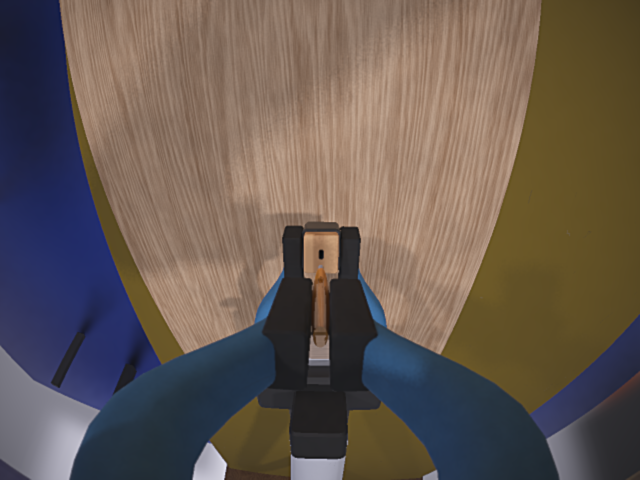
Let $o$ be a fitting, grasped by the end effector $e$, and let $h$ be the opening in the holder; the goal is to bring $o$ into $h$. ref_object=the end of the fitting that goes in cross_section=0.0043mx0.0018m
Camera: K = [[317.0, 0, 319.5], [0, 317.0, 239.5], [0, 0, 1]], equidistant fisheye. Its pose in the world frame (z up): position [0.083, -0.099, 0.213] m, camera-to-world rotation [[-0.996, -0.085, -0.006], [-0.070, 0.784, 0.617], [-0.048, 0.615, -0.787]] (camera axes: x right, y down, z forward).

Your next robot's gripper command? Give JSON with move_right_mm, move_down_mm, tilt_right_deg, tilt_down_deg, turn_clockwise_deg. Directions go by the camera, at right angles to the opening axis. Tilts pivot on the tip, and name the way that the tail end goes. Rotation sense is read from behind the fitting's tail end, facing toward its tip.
{"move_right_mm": -0.1, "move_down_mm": 0.0, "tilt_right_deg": 0, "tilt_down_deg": 1, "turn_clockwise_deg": -1}
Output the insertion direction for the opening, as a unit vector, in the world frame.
[0.00, 0.44, -0.90]
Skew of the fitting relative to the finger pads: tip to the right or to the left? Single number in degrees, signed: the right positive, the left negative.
0
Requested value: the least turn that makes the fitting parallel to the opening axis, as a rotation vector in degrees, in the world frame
[-1, 0, 0]
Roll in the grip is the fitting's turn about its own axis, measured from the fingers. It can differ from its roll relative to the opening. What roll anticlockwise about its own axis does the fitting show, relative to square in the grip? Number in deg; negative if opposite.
0
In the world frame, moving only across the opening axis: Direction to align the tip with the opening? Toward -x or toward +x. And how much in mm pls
0 mm
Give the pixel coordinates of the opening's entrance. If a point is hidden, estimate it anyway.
(321, 254)
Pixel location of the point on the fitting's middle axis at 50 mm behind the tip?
(320, 330)
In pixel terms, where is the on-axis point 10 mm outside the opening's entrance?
(320, 260)
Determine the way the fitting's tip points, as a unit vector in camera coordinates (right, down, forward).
[0.00, -0.19, 0.98]
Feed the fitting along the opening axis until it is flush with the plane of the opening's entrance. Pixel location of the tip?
(321, 254)
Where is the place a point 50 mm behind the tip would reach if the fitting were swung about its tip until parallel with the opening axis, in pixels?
(318, 335)
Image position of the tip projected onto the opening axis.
(320, 270)
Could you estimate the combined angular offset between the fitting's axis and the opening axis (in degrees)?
1°
